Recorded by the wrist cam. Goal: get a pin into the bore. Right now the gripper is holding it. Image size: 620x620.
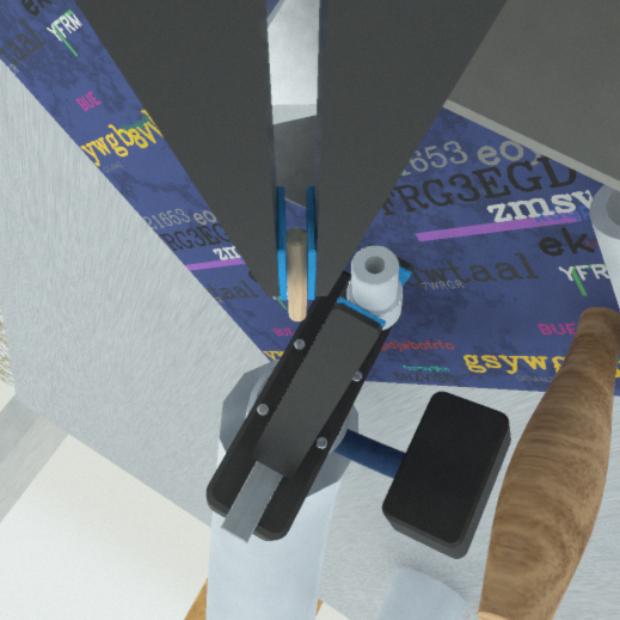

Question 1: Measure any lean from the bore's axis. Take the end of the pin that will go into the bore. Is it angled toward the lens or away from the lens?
Away from the lens
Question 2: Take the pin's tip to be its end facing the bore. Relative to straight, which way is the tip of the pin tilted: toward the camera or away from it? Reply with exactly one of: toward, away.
away
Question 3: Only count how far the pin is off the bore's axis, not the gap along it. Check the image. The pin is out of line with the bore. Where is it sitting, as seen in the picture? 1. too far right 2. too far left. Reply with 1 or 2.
2
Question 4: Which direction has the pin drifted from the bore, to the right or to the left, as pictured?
It has drifted to the left.
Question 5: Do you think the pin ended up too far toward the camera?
Yes
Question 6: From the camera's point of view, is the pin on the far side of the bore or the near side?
The near side
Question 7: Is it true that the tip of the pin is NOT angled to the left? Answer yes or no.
no
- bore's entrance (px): (375, 264)
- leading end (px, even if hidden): (297, 314)
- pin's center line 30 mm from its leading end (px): (296, 250)
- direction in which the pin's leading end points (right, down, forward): [0.01, 0.45, 0.89]
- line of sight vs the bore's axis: 30 degrees
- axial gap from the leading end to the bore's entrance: 7.9 mm
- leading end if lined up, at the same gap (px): (375, 248)
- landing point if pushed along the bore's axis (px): (300, 328)
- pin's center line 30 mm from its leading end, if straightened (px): (282, 246)
